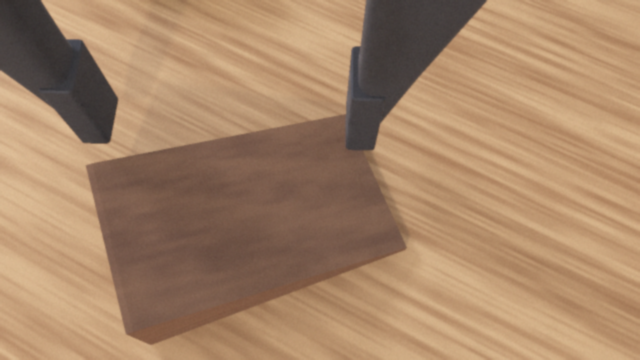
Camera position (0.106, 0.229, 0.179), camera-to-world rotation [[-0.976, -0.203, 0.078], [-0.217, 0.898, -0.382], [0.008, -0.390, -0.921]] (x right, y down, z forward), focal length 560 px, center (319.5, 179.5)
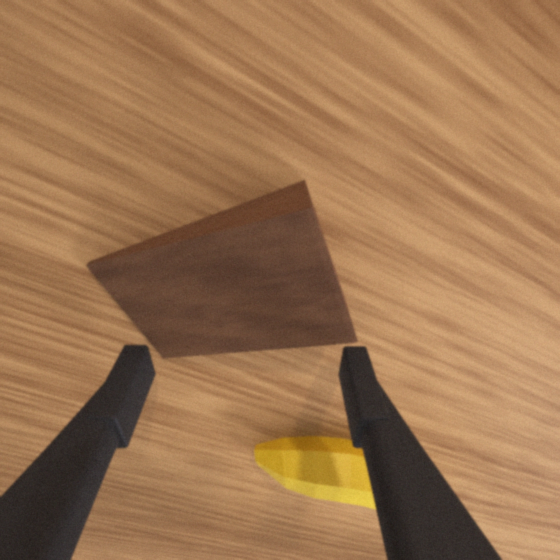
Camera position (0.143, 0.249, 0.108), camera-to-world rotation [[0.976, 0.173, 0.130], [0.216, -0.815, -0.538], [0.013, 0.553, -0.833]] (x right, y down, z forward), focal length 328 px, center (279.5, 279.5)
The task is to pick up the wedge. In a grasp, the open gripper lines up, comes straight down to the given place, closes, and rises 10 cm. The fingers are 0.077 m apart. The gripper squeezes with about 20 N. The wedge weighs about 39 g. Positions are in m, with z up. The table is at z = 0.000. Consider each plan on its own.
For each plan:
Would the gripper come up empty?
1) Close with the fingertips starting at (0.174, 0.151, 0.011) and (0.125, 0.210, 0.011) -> No.
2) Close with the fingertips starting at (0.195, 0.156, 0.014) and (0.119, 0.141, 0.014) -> Yes.
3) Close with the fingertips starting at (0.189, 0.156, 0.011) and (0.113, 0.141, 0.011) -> Yes.
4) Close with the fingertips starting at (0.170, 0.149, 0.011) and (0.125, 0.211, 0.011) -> No.
